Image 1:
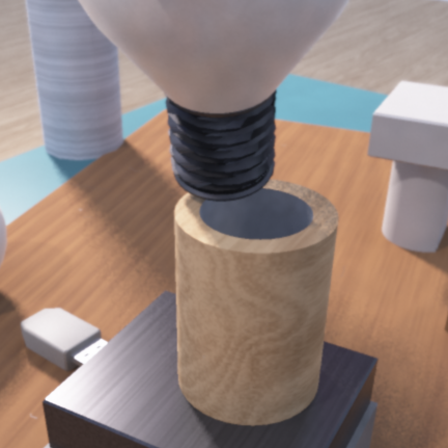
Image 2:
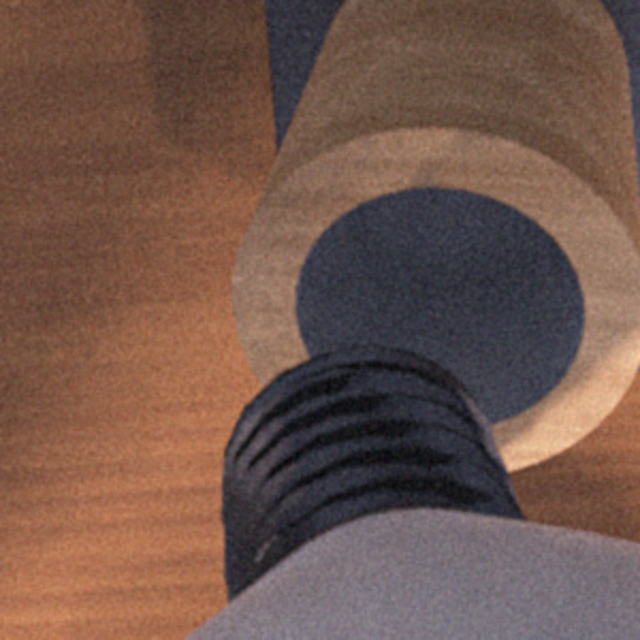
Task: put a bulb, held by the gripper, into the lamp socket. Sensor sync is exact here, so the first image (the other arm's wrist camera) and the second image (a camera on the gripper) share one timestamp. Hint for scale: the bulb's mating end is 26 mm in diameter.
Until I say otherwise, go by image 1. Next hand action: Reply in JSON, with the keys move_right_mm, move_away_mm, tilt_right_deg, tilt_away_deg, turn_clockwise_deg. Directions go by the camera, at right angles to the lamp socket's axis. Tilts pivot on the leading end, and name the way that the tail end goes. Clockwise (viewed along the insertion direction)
{"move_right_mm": 8.4, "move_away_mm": -12.7, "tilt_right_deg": 2, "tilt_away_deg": 16, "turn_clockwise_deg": 0}
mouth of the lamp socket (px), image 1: (256, 211)
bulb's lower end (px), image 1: (223, 169)
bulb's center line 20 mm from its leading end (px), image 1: (220, 101)
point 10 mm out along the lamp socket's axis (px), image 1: (258, 173)
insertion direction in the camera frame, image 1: [-0.01, 0.83, 0.56]
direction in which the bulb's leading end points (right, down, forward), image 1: [0.04, 0.64, 0.77]
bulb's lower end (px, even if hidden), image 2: (356, 459)
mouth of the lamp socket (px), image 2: (439, 314)
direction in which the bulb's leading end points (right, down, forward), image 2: [-0.22, -0.34, 0.91]
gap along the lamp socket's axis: 5.1 mm
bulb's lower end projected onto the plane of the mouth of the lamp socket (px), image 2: (364, 424)
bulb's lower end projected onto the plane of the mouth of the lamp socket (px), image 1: (222, 188)
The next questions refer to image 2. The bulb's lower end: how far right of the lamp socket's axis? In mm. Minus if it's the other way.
-5.2
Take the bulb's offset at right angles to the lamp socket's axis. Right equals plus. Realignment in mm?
5.2 mm
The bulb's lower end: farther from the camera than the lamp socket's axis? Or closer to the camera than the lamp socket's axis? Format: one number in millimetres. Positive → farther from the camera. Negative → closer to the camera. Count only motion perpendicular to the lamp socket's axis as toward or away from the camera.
14.3
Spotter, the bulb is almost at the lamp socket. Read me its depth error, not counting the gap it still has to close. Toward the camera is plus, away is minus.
-14.3 mm
